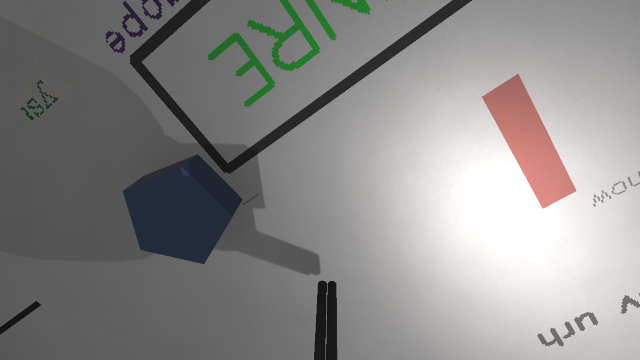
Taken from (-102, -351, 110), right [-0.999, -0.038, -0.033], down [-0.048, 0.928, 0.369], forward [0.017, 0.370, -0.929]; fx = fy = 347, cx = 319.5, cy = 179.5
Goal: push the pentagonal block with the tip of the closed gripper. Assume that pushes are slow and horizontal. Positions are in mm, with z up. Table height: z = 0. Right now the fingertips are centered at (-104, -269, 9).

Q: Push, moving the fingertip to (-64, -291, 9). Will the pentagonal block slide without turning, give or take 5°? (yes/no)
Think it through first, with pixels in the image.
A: The push goes from (327, 288) to (211, 228).
In the image, it goes mostly left.
The center of mass is at (184, 210). Projected to the push's height, it's at (181, 213).
The push's line passes through the center of mass.
Pushing left, through the center of mass, slides it with almost no turn.
Answer: yes

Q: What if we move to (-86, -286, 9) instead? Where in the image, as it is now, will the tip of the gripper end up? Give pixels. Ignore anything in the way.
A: (275, 243)

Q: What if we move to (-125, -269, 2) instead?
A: (382, 277)

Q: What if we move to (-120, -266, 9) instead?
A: (370, 296)
